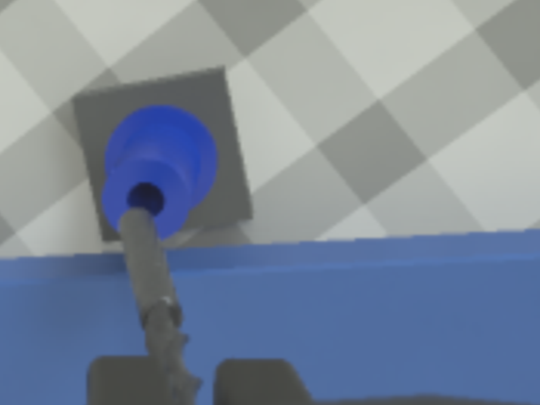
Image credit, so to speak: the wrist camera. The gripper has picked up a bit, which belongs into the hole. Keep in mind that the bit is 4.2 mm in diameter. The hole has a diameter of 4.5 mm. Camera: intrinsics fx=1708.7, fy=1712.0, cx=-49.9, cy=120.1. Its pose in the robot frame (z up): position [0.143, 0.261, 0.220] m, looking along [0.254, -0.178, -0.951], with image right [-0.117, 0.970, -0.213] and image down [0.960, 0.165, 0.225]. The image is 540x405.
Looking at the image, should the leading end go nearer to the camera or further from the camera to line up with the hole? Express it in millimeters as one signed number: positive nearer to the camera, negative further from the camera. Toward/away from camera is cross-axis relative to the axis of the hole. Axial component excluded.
0

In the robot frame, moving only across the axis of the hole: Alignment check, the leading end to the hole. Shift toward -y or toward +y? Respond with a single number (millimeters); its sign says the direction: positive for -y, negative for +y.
0

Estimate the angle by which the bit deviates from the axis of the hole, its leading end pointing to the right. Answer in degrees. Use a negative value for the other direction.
-10

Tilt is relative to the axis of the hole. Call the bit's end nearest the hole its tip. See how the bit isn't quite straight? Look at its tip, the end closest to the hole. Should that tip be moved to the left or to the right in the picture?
Right

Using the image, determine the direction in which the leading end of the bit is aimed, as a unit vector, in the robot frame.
[0.01, -0.19, -0.98]

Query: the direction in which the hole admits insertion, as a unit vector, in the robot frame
[0.00, 0.00, -1.00]

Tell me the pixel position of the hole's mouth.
(145, 200)

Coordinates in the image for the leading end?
(136, 224)

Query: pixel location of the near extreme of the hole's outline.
(152, 183)

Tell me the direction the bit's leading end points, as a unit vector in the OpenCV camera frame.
[0.03, -0.24, 0.97]

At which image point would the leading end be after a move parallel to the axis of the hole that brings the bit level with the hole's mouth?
(145, 200)
